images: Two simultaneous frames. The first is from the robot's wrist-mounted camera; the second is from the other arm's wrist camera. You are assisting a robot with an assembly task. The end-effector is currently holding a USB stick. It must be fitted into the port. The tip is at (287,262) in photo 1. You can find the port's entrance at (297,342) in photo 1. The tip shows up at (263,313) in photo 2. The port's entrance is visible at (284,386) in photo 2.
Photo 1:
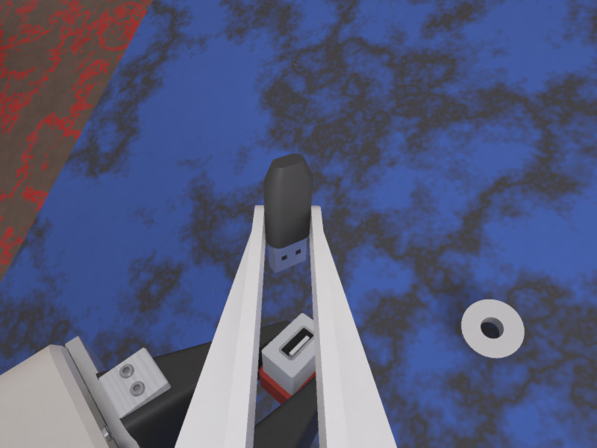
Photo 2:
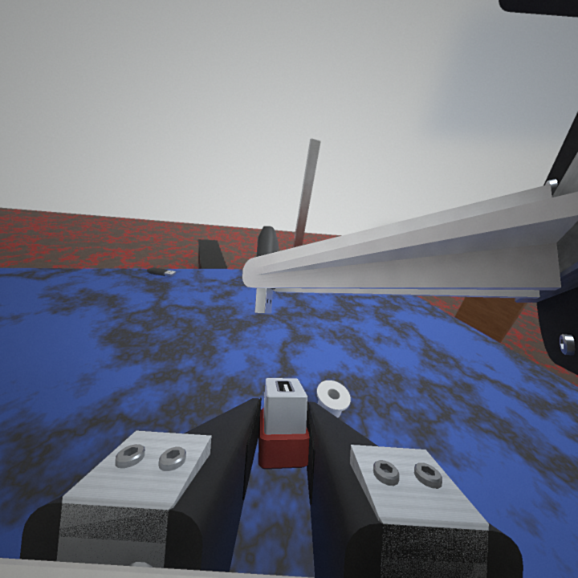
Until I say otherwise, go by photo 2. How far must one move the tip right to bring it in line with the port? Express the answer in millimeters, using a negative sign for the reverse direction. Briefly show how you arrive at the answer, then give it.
Tip at (263,313), port at (284,386)
Gap along the axis ≈ 29.5 mm
Pushed straight in, it lands at (258,381)
Its miss has a component of 26.0 px left
Scale that way ≈ 2.34 px/mm
Offset = 26.0 / 2.34 = 11.1 mm
So: 11.1
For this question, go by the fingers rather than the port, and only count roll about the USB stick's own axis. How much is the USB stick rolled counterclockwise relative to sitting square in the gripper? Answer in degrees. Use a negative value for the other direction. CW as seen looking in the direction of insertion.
31
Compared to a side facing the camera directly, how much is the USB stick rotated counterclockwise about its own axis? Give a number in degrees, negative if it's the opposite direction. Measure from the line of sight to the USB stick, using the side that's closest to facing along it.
-16
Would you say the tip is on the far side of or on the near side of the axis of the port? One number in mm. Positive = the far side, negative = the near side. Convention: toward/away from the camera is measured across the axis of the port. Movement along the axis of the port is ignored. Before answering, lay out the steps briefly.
Photo 2: tip at (263,313), port at (284,386)
Photo 1: tip at (287,262), port at (297,342)
Let g be the gap along the axis, d the offset away from photo 2's camera, and s the offset to the right in photo 2
s ≈ -11.1 mm
In photo 2 it looks 29.6 mm out along the axis: 0.96 g + 0.3 d + 0.02 s = 29.6
In photo 1 it looks -4.4 mm across the axis (right is positive): 0.68 d + 0.73 s = -4.4
Solving: g = 29.4 mm, d = 5.4 mm
So: 5.4
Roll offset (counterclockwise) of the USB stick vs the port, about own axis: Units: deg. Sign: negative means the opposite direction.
-17
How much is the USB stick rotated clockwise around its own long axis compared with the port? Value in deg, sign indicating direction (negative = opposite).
17
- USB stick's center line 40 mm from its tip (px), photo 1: (288,160)
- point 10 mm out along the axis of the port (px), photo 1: (298,326)
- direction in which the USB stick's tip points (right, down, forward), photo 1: [-0.02, 0.75, 0.66]
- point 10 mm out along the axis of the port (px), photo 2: (285,361)
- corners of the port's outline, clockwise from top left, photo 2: (277,381), (288,381), (292,391), (279,391)
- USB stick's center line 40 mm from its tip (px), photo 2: (269,229)
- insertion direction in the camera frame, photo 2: [-0.05, 0.99, -0.13]
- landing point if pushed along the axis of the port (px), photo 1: (287,315)
